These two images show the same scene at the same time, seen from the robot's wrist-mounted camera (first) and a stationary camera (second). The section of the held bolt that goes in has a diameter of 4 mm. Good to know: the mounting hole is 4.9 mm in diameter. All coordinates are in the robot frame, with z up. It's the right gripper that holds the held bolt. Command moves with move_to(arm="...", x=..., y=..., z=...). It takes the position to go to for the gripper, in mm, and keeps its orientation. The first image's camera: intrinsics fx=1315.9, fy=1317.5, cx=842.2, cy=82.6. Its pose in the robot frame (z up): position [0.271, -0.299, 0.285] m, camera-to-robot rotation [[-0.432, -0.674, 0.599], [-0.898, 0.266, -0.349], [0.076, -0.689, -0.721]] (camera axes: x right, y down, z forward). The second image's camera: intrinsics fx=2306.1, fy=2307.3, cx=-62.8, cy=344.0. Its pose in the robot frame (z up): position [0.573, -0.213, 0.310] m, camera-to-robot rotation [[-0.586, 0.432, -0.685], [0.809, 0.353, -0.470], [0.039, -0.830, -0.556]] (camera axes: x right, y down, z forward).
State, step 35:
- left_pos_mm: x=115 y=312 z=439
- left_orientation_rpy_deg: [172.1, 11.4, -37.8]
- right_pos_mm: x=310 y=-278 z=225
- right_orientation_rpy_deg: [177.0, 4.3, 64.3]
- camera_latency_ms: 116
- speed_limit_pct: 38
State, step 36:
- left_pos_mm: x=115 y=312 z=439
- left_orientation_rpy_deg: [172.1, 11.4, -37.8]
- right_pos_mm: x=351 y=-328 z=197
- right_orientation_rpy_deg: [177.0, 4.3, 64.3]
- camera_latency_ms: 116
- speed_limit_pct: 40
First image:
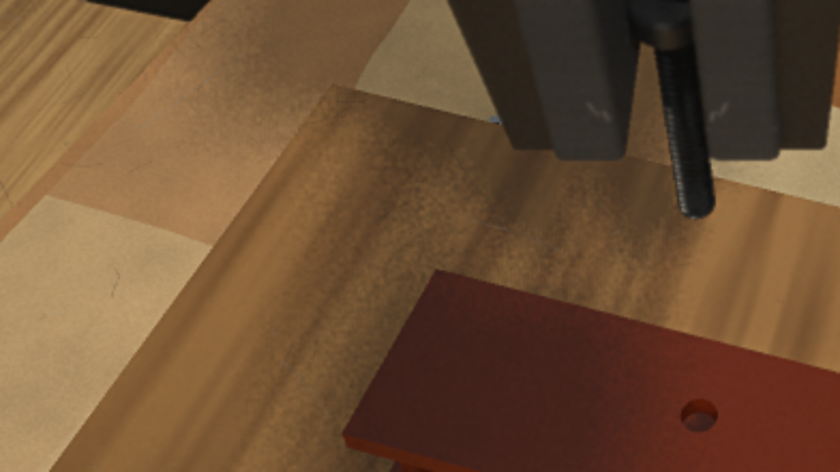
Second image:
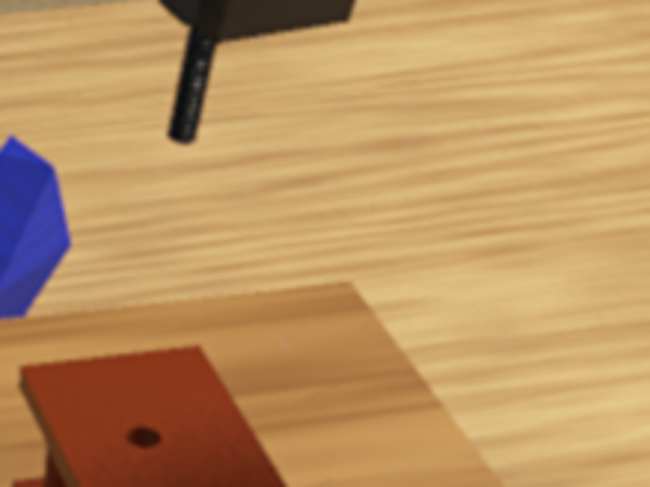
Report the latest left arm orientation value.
[172.1, 11.4, -37.8]
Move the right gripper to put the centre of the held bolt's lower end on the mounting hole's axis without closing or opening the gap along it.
move_to(arm="right", x=352, y=-328, z=197)
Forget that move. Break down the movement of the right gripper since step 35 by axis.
x=41 y=-50 z=-28
